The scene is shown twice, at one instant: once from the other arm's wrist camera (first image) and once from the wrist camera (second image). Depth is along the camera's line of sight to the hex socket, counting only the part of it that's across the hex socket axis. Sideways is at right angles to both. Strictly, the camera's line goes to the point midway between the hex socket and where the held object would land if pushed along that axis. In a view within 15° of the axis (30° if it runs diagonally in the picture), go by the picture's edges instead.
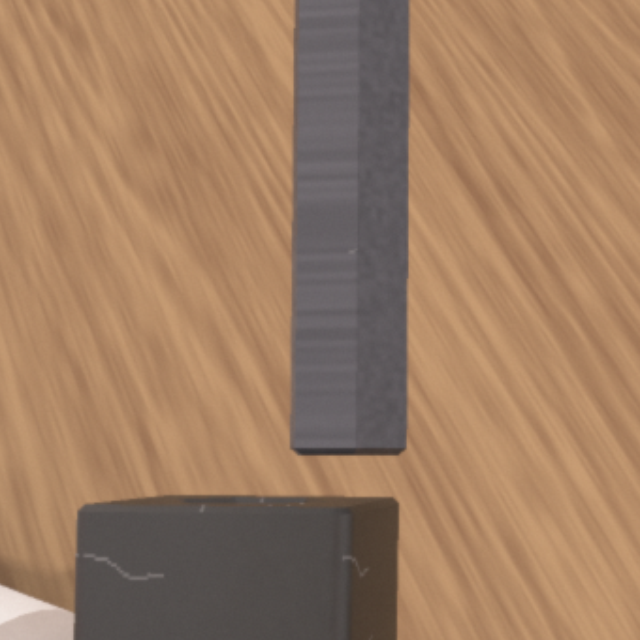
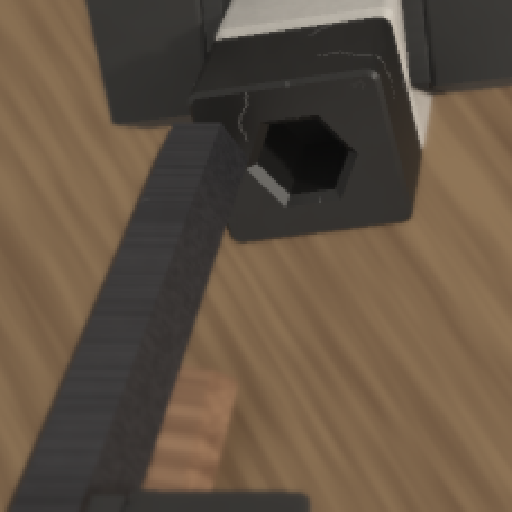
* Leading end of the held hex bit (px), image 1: (347, 455)
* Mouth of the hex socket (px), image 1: (251, 500)
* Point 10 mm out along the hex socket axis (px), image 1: (254, 342)
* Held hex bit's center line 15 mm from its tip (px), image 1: (349, 209)
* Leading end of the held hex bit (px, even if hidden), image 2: (202, 155)
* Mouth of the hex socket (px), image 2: (301, 161)
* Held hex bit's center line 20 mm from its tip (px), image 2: (147, 303)
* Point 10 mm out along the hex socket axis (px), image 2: (282, 228)
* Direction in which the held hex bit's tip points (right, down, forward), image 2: [0.01, -0.51, 0.86]
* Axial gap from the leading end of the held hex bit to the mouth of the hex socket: 3 mm
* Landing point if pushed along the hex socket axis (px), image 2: (210, 136)
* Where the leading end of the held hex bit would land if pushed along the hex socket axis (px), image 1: (347, 504)

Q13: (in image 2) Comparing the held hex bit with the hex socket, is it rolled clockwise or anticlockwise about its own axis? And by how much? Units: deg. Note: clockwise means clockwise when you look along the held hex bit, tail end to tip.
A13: Clockwise, 9.7°

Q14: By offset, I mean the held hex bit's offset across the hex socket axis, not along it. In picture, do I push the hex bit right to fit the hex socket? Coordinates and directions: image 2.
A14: Yes

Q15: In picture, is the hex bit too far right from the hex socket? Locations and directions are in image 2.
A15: No

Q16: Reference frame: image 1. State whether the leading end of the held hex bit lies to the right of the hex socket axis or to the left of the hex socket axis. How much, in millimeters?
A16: Right, 6 mm

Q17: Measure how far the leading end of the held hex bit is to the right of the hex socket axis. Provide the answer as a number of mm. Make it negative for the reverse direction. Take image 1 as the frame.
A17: 6
